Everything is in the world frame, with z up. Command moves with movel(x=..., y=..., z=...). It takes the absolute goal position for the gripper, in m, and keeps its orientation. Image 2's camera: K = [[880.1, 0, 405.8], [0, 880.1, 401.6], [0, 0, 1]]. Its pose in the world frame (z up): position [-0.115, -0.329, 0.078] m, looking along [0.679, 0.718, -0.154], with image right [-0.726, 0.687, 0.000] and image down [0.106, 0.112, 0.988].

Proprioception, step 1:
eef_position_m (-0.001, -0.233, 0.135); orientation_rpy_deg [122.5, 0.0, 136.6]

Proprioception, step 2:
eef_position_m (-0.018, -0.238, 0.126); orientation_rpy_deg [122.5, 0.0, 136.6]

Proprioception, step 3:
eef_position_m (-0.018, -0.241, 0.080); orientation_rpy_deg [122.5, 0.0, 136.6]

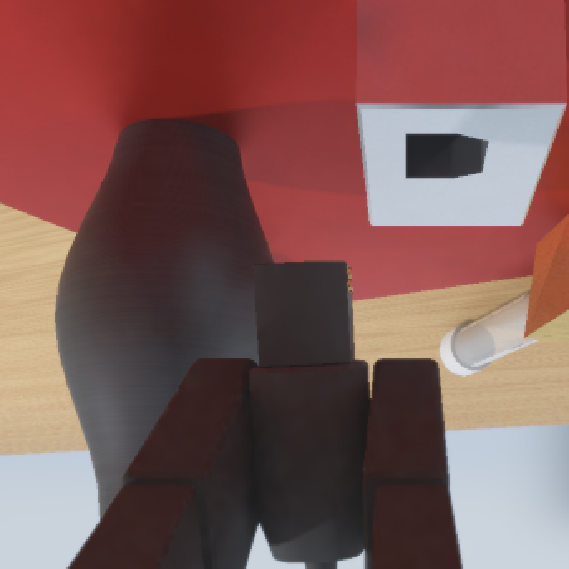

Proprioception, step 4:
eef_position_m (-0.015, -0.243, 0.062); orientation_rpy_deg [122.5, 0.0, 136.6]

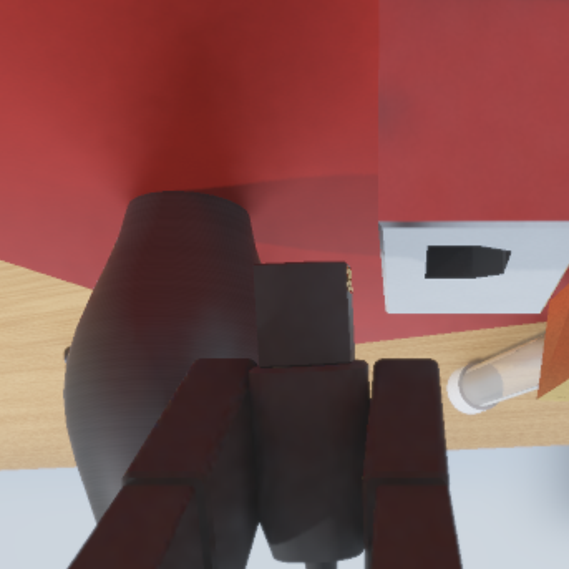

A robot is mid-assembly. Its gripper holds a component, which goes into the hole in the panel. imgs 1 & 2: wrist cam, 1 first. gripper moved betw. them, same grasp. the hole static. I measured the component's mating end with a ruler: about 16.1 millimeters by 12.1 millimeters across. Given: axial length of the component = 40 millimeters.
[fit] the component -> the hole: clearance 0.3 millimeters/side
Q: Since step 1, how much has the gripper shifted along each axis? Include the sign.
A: (-0.014, -0.010, -0.073)
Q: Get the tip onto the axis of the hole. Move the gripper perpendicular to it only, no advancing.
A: movel(x=-0.023, y=-0.217, z=0.062)
